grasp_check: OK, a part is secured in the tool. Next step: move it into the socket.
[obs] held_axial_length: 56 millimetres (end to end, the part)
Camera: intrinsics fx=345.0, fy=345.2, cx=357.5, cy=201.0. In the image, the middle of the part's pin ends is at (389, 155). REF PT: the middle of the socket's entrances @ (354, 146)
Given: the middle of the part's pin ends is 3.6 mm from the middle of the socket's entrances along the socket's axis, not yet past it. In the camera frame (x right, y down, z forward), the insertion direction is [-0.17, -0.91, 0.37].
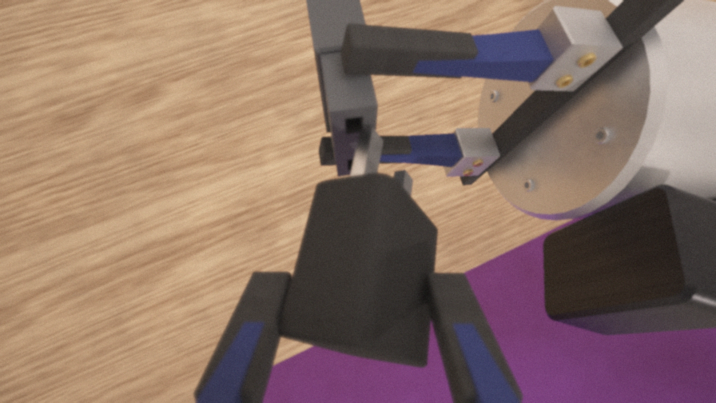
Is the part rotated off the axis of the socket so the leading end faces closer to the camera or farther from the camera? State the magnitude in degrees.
7.1° farther

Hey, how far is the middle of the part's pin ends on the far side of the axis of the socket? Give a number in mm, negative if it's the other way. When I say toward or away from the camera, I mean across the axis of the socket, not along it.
+3

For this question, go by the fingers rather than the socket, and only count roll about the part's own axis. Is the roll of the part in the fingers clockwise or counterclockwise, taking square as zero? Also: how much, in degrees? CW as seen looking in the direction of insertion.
30.7° counterclockwise

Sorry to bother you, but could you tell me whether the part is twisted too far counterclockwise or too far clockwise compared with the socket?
Counterclockwise

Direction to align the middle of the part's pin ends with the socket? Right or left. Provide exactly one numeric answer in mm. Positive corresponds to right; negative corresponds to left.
-10

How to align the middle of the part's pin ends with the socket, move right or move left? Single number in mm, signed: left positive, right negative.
+10

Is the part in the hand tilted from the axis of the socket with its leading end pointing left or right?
right

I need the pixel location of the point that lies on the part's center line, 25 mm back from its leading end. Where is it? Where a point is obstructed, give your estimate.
(377, 231)

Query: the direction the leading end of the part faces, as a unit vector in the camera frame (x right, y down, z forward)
[0.17, -0.88, 0.44]

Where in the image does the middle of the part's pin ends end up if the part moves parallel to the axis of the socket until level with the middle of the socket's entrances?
(387, 145)

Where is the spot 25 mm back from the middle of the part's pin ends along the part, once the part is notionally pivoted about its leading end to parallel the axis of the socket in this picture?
(407, 233)

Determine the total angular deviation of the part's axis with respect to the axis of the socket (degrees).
20.0
